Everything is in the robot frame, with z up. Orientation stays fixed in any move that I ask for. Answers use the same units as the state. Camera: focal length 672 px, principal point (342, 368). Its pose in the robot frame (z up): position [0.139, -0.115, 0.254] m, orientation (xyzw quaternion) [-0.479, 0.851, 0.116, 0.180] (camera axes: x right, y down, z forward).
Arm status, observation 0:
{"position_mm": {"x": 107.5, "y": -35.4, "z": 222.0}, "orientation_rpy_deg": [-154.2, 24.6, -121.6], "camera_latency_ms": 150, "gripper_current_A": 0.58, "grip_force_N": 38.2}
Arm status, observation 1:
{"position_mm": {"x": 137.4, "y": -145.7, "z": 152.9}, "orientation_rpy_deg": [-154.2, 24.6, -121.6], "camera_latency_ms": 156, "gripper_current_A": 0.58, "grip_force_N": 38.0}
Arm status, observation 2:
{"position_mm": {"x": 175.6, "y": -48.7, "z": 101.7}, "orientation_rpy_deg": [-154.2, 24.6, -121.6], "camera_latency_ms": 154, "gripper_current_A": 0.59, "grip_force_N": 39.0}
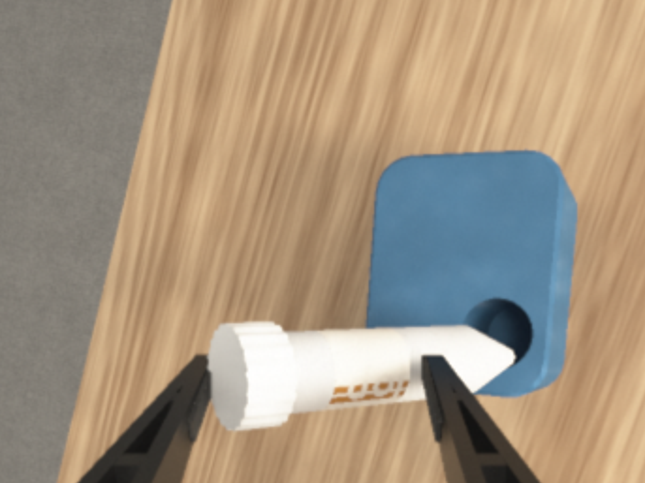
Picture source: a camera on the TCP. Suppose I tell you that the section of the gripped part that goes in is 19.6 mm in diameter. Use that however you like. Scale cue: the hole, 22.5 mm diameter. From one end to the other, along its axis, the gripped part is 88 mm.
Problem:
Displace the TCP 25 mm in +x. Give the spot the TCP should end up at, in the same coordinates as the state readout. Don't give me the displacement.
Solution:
{"x": 200.6, "y": -48.7, "z": 101.7}
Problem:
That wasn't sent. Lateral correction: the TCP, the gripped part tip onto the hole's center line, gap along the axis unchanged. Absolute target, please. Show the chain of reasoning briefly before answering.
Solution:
Now at {"x": 175.6, "y": -48.7, "z": 101.7}
Move by {"x": 9.1, "y": 1.3, "z": 0.0}
x: 175.6 + 9.1 = 184.7
y: -48.7 + 1.3 = -47.4
z: 101.7 + 0.0 = 101.7
So: {"x": 184.7, "y": -47.4, "z": 101.7}
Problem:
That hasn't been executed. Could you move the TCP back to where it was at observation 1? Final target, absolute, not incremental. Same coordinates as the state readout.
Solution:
{"x": 137.4, "y": -145.7, "z": 152.9}
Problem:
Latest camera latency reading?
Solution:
154 ms
